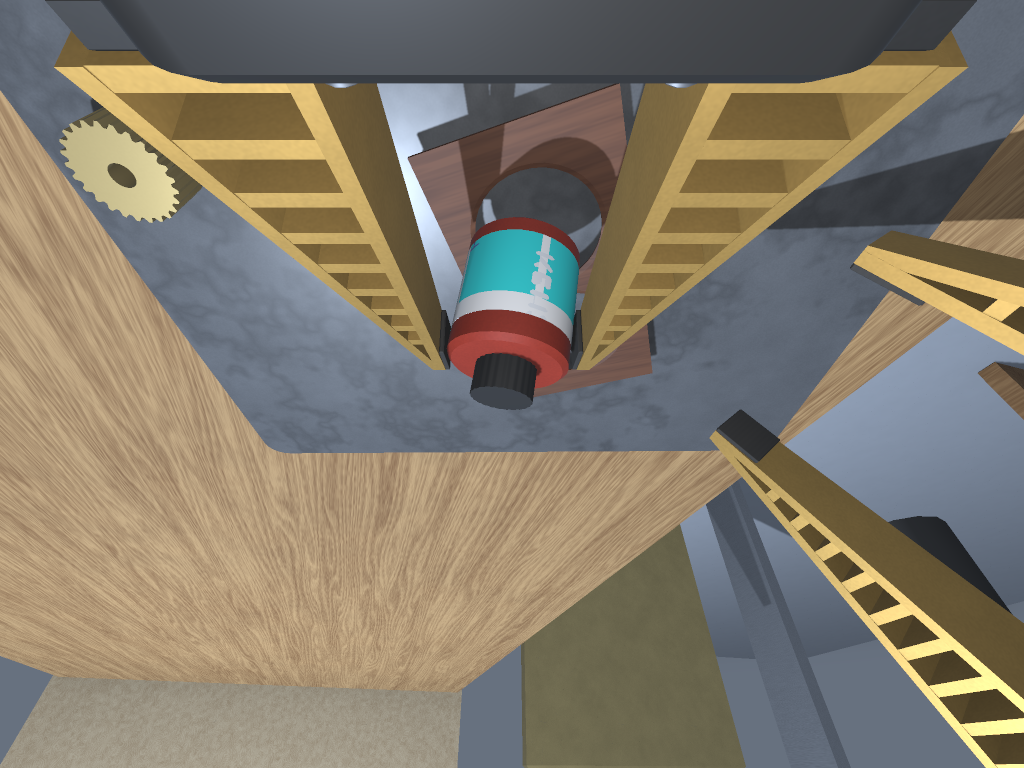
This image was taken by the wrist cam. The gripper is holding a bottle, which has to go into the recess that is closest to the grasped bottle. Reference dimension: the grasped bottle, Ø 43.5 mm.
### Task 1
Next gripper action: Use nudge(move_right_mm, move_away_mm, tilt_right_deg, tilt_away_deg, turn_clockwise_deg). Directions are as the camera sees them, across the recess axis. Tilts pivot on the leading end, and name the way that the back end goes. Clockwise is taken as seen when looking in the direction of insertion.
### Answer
nudge(5.9, 0.8, 10, -19, 0)
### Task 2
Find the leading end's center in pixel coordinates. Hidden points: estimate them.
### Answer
(525, 253)
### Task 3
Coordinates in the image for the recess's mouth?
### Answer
(538, 233)
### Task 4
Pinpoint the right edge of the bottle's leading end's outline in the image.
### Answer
(575, 256)
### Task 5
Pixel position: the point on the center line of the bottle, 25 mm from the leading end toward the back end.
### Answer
(516, 307)
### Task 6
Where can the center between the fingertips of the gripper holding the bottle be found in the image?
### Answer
(511, 349)
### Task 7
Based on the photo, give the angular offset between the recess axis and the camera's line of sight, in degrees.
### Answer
29
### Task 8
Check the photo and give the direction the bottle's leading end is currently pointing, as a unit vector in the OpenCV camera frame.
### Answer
[0.14, -0.91, 0.38]
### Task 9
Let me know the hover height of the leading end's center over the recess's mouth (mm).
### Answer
16.3
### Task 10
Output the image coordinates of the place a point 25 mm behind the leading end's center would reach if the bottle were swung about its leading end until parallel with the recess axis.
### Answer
(526, 291)
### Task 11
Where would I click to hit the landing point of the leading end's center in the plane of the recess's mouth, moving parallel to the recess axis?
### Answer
(524, 232)
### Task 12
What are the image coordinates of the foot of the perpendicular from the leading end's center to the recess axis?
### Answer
(540, 254)
